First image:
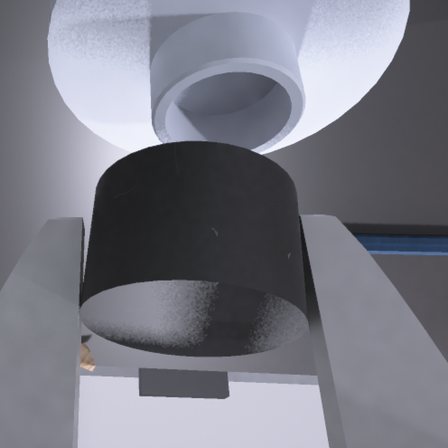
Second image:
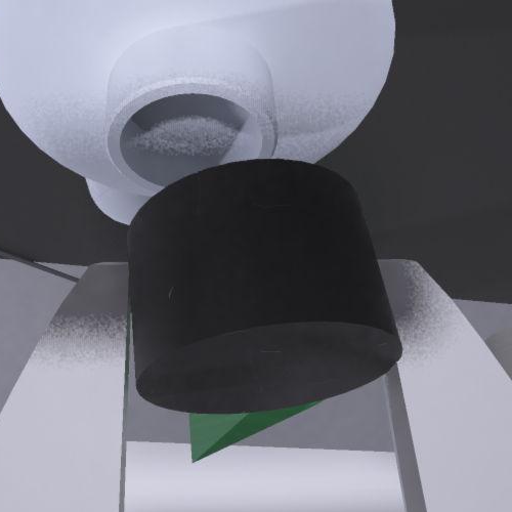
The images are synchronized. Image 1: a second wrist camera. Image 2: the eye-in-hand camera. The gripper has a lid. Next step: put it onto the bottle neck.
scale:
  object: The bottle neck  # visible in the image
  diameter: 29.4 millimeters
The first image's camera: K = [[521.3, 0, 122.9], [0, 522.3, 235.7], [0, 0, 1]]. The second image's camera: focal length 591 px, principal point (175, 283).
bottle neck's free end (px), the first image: (227, 118)
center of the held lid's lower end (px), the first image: (193, 202)
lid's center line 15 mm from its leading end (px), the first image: (191, 279)
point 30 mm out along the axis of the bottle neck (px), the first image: (244, 258)
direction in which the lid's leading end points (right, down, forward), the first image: [0.09, -0.88, 0.47]
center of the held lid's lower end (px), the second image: (242, 233)
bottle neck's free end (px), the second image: (190, 146)
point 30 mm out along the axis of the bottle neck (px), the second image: (193, 305)
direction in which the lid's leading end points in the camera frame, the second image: [-0.09, -0.88, 0.47]
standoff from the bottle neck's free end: 18.3 mm
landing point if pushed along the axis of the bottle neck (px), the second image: (236, 141)
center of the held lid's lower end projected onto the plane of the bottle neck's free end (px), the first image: (187, 123)
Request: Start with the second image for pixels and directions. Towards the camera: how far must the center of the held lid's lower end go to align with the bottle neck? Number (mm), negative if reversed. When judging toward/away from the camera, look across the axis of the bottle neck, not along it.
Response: -0.7
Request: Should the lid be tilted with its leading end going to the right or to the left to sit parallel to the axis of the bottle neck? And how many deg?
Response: 5 degrees right
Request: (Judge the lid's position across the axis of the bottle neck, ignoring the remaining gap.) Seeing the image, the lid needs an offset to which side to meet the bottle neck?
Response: The left
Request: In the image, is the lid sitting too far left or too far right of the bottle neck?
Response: Right
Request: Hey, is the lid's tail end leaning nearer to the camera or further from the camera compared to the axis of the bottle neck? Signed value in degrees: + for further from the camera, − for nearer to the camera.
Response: 1
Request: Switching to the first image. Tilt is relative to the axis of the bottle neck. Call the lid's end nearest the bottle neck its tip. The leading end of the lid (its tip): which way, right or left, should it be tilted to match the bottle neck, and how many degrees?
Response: Left, 5°
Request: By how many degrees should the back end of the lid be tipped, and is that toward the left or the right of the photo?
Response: 5°, toward the right.
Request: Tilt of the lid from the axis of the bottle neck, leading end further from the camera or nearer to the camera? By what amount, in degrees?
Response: 1 degree further
